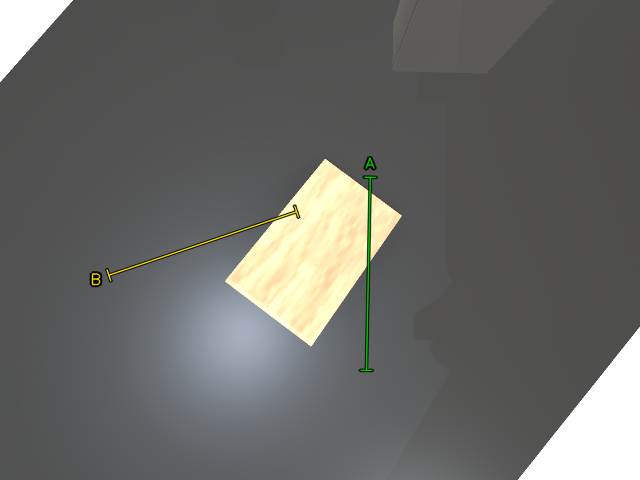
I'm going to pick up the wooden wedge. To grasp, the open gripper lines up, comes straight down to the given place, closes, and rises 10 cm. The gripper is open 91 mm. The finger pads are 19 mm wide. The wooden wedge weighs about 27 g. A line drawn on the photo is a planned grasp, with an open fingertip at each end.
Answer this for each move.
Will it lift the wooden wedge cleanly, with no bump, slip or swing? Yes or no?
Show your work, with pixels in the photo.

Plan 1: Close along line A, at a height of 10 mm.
Open fingertips: [366, 370] and [370, 177]
Way in: clear.
The fingers overlap it by 5 mm from their tips.
They meet a corner or a slope.
That's too steep for friction to hold.
Answer: No
